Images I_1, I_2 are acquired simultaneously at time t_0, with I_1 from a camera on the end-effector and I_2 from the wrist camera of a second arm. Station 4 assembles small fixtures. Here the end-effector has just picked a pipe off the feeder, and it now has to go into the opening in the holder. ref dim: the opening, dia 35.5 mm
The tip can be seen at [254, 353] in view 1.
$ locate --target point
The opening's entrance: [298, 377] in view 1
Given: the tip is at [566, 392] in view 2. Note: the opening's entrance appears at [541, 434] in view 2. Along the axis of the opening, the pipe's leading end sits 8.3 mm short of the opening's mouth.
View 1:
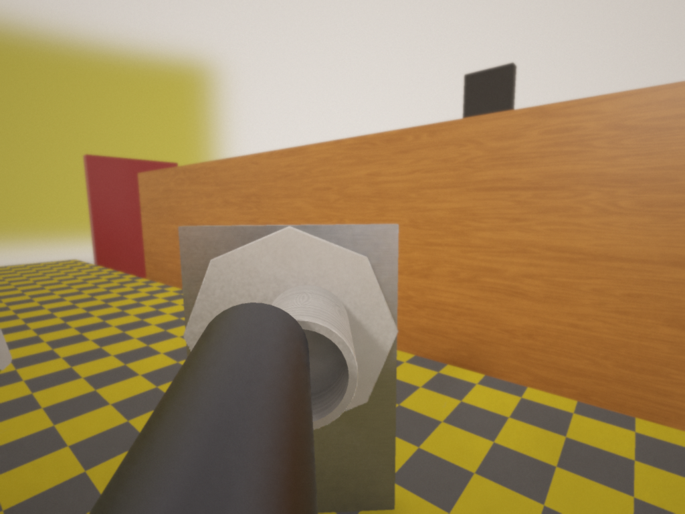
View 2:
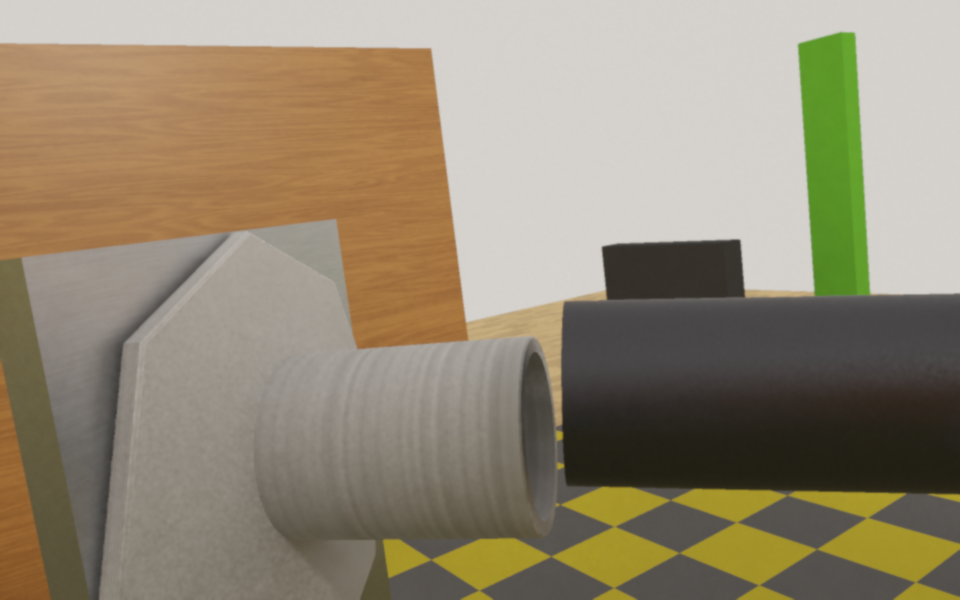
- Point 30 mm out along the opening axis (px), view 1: [290, 429]
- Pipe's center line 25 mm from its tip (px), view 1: [242, 400]
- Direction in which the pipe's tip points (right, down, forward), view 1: [-0.12, -0.21, 0.97]
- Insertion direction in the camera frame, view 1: [-0.04, -0.13, 0.99]
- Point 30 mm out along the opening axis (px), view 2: [686, 428]
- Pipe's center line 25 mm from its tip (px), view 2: [701, 392]
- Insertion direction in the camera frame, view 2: [-0.96, 0.09, 0.25]
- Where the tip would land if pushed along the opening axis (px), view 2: [523, 394]
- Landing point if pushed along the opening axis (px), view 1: [259, 344]

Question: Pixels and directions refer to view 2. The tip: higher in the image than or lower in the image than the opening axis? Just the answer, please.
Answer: Higher

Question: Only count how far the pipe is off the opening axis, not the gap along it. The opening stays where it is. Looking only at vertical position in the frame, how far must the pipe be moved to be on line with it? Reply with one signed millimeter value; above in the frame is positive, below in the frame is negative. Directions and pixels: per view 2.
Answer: -8 mm

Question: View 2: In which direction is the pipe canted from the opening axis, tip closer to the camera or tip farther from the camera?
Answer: Closer

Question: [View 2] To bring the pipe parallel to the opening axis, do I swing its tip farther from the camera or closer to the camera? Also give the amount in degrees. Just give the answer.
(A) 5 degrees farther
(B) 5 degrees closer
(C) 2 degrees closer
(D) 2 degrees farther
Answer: A

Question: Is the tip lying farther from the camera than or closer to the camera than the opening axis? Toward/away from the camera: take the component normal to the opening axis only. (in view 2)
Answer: Closer

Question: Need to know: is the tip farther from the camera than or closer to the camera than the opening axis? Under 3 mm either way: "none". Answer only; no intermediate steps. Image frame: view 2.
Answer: Closer

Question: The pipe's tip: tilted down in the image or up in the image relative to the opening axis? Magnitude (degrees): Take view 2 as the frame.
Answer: 3 degrees up

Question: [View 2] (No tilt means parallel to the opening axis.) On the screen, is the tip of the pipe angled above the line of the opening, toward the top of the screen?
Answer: Yes

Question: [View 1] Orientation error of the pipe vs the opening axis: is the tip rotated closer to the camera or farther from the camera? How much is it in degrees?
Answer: 3 degrees closer

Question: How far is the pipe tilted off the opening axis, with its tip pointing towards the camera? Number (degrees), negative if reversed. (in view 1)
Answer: 3
